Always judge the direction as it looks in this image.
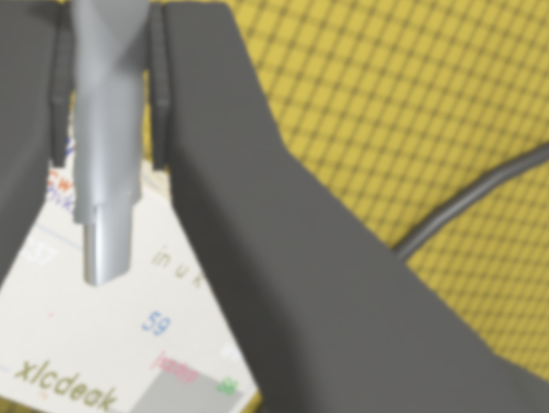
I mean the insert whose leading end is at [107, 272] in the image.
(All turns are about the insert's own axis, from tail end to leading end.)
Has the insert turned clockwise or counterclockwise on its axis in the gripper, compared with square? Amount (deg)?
32 deg counterclockwise
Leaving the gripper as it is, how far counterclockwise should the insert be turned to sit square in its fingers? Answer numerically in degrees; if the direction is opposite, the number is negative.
-32
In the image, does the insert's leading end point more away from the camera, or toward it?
away
